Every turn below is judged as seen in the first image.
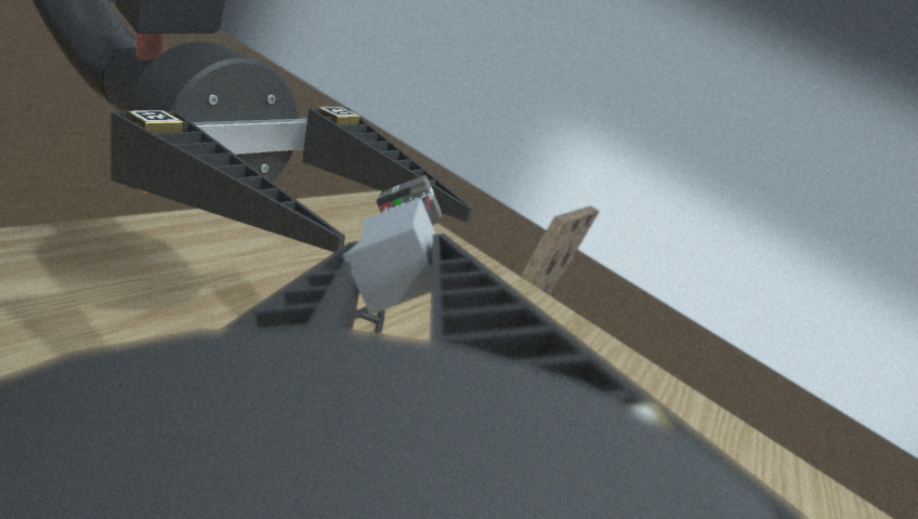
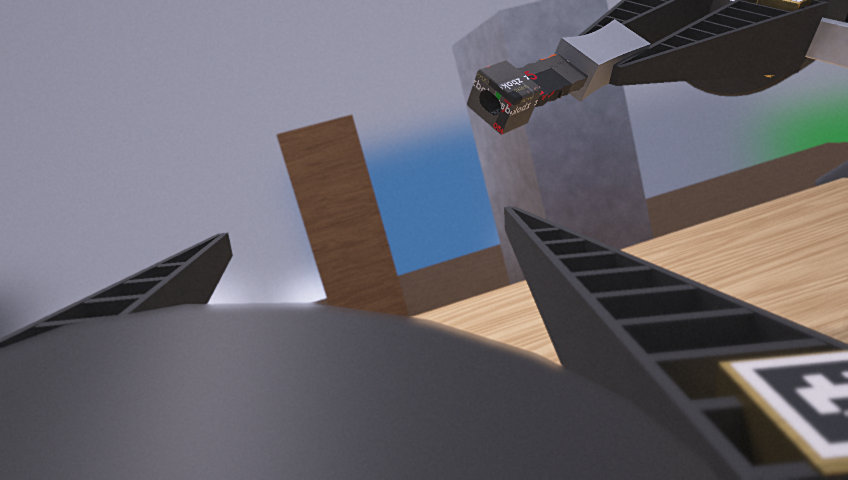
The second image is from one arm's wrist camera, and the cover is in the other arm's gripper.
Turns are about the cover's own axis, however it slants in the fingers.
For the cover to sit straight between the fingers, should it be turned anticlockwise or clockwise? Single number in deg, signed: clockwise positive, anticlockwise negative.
16.1
